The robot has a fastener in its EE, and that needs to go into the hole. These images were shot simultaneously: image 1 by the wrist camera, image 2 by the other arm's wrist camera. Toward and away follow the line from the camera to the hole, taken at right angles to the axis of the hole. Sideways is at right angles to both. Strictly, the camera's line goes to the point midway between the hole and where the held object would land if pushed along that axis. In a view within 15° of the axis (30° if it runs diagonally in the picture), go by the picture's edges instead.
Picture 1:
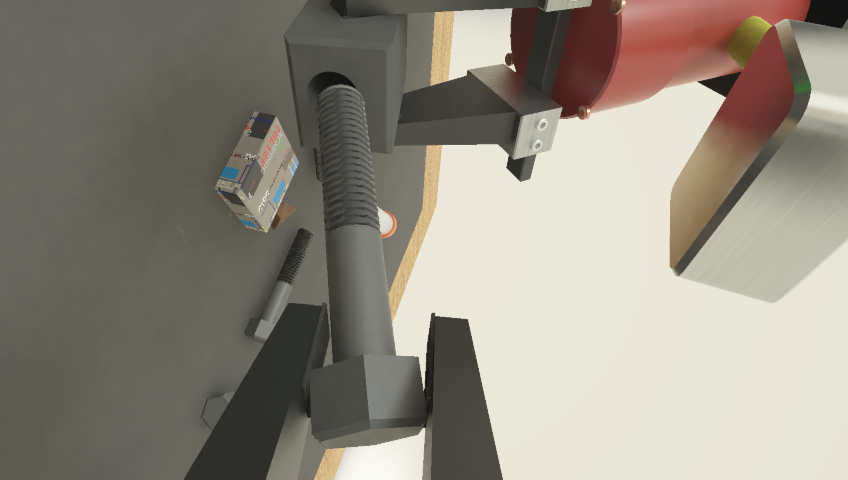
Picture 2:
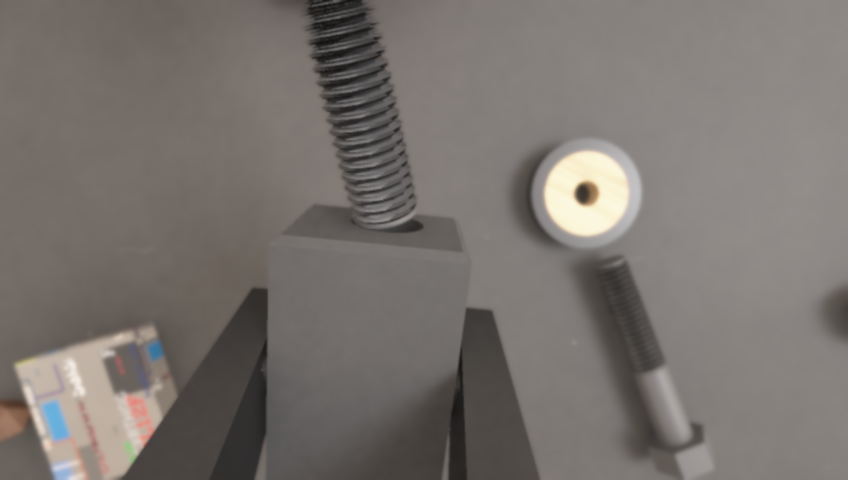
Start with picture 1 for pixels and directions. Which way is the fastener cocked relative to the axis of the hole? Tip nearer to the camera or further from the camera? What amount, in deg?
nearer, 10.0 degrees
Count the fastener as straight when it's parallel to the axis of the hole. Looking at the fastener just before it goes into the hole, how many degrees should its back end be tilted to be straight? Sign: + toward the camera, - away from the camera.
+10.0°
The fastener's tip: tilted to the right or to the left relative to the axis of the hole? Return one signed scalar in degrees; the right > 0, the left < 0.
-17.8
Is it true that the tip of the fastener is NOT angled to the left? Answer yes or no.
no
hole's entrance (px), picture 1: (333, 96)
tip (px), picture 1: (340, 101)
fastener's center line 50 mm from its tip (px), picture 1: (357, 280)
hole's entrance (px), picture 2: (387, 223)
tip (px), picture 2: (386, 214)
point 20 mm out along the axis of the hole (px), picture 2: (397, 109)
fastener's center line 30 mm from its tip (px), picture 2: (343, 33)
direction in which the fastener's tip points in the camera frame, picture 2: [0.17, 0.86, 0.47]
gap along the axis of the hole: 2.0 mm
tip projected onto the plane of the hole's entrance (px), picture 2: (385, 226)
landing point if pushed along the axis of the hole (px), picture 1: (342, 97)
